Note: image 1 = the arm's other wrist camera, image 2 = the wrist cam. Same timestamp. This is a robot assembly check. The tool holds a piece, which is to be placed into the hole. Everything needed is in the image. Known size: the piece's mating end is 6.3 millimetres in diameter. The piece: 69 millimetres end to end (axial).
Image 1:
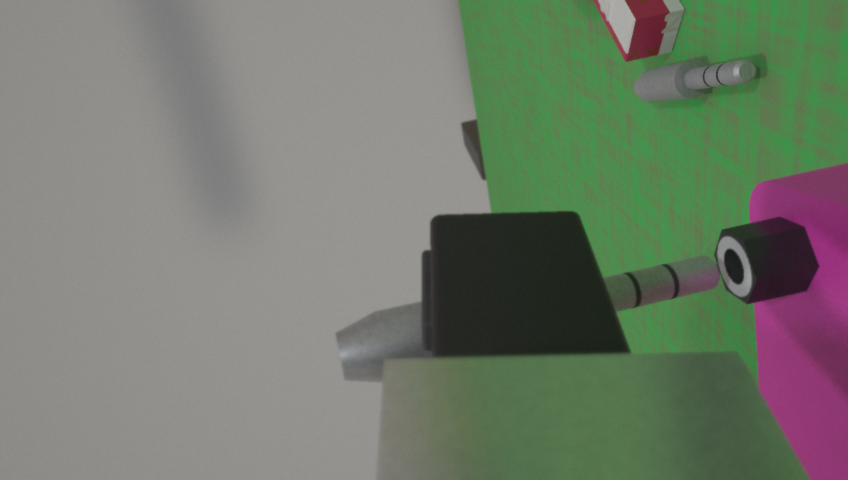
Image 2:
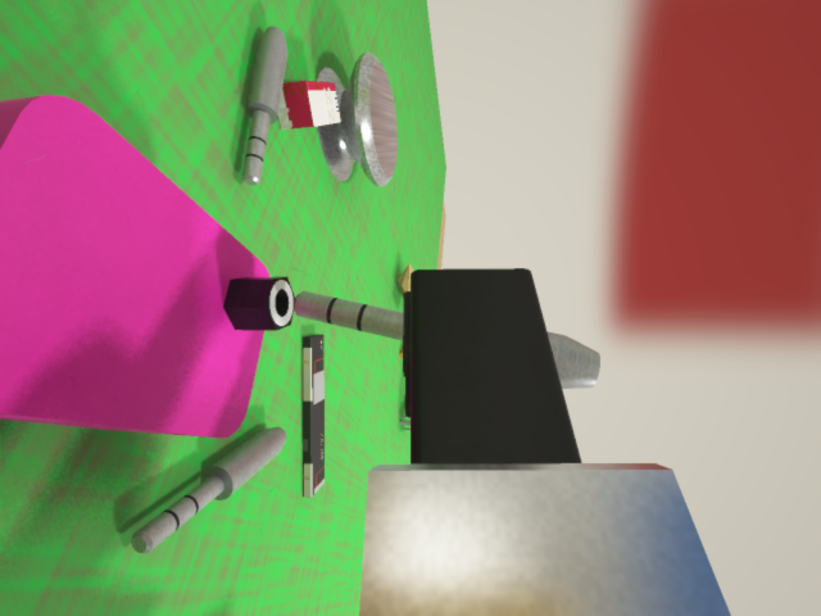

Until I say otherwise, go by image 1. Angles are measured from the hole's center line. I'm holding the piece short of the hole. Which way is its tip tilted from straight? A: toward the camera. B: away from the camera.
B
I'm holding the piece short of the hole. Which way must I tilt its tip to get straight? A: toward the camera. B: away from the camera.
A
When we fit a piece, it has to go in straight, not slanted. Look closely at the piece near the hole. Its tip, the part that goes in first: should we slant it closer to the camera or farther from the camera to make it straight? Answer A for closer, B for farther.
A
